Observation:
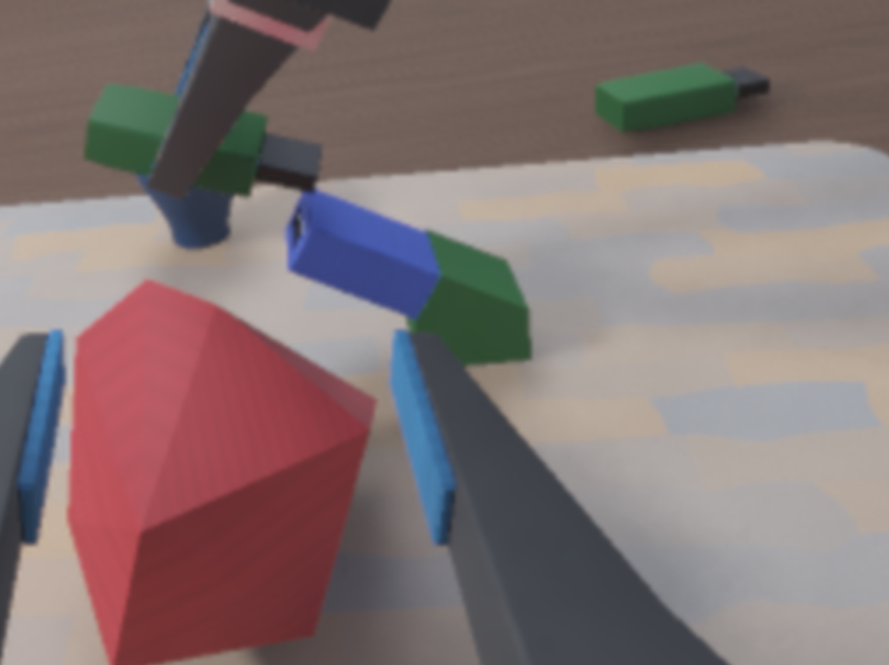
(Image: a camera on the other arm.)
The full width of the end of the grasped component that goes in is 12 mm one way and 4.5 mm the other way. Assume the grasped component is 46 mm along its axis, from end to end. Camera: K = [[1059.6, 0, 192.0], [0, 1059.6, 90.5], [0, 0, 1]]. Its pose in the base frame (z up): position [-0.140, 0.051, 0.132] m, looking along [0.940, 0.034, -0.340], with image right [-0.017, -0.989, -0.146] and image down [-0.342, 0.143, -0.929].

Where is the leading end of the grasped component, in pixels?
(318,169)
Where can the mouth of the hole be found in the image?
(296,226)
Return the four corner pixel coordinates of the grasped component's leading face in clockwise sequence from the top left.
(323,144), (318,176), (314,195), (319,162)
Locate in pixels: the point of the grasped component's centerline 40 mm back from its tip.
(124,126)
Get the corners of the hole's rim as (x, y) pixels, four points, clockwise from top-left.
(300,203), (302,231), (293,251), (291,222)
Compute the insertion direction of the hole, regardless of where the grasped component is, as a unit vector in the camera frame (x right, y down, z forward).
[0.93, 0.36, 0.08]
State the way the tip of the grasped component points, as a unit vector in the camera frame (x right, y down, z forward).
[0.97, 0.21, -0.09]
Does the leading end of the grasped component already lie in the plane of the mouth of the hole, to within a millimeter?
yes
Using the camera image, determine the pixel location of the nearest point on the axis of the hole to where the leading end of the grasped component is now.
(292,225)
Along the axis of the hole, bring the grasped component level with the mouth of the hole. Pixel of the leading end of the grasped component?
(323,171)
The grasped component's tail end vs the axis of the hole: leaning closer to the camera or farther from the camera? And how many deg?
farther, 10 deg
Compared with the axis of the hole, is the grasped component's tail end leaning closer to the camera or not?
no
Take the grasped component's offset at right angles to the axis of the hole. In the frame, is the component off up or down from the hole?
up
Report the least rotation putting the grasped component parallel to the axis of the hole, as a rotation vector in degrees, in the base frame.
[12, -4, 5]
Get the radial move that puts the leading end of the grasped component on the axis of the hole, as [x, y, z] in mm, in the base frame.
[-0.2, 6.6, -11.4]
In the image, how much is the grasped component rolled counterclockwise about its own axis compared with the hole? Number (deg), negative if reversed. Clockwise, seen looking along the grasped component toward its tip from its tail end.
-10
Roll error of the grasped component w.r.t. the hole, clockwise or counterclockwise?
clockwise
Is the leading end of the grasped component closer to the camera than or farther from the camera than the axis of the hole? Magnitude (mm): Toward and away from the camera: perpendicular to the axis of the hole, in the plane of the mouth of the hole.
Unclear from this view: probably between 13.0 mm closer and 0.0 mm. I'd look again from closer, or from another side.
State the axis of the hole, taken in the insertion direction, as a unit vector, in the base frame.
[-0.06, -0.86, -0.50]
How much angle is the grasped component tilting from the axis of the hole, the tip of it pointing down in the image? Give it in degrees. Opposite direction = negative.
-9
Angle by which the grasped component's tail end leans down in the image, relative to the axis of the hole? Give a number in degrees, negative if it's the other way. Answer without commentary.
9
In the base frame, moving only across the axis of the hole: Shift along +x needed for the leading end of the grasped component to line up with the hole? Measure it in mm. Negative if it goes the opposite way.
-0.2
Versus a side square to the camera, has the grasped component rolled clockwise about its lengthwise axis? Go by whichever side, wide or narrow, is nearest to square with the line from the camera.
yes
